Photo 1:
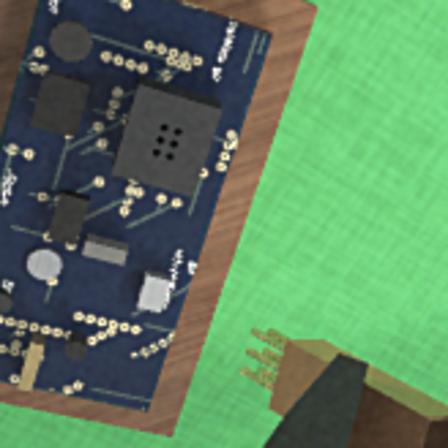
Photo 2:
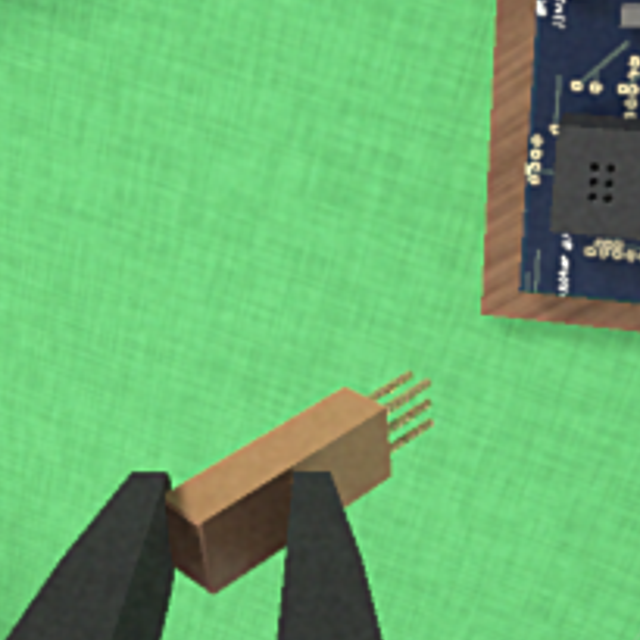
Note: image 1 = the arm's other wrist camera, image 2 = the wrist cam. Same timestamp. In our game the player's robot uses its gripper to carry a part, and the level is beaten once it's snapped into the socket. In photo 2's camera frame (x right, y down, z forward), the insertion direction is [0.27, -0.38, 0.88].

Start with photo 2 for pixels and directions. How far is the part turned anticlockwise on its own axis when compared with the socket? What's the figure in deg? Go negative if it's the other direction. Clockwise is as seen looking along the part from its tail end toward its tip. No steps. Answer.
1
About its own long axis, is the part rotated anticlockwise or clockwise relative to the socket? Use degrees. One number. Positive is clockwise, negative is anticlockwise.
-1
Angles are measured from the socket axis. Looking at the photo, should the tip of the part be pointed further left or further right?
It should be pointed further left.
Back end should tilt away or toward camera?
toward
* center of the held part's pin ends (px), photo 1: [257, 350]
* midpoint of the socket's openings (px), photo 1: [166, 142]
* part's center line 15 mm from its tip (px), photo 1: [335, 395]
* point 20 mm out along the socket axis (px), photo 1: [167, 172]
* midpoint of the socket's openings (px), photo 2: [601, 183]
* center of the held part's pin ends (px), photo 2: [420, 398]
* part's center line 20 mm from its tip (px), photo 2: [281, 486]
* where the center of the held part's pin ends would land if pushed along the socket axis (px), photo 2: [532, 173]
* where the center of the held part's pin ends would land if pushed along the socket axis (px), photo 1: [225, 162]
